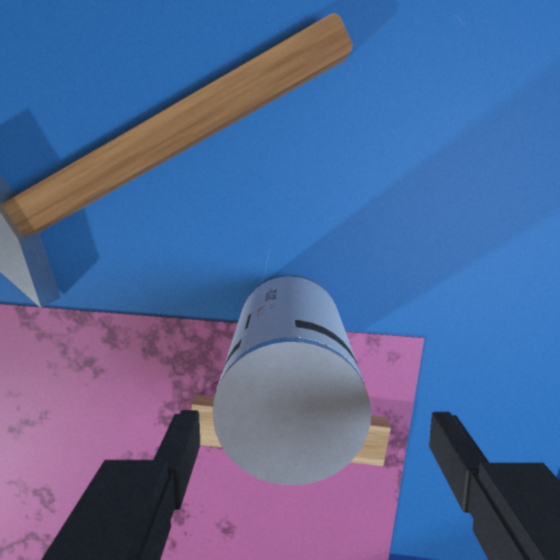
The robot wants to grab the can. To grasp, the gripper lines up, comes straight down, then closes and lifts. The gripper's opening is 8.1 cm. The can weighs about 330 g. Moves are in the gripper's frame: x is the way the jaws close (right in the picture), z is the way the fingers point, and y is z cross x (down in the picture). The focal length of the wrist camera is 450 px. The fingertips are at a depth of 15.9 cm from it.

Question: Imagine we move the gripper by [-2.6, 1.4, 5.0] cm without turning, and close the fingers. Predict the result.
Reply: A finger hits the can on the way in.

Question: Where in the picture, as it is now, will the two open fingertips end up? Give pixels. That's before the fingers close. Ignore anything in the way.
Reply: [166, 396] and [338, 397]

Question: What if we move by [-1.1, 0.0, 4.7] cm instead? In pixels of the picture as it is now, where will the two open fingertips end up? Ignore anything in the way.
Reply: [196, 370] and [374, 371]

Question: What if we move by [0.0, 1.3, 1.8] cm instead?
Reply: [209, 431] and [413, 433]
